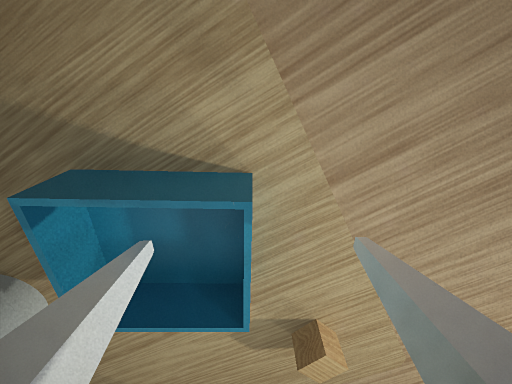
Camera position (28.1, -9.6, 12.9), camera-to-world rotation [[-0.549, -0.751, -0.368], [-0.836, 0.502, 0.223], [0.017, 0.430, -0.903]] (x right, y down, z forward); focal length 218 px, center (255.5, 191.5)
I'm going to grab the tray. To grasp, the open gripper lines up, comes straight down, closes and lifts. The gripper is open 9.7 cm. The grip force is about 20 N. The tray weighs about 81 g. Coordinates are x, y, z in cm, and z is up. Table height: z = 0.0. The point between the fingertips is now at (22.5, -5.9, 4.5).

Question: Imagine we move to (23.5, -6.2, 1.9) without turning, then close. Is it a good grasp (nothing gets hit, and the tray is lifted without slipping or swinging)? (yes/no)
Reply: yes

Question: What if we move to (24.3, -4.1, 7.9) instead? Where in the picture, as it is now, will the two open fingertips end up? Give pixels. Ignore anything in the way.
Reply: (26, 300) and (325, 294)

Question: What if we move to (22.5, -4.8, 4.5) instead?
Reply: (136, 255) and (333, 251)

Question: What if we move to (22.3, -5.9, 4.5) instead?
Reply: (155, 248) and (355, 244)

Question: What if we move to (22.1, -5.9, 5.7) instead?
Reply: (146, 267) and (368, 263)

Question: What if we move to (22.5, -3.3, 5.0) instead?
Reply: (108, 276) and (308, 273)

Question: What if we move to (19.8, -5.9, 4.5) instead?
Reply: (189, 278) and (373, 274)
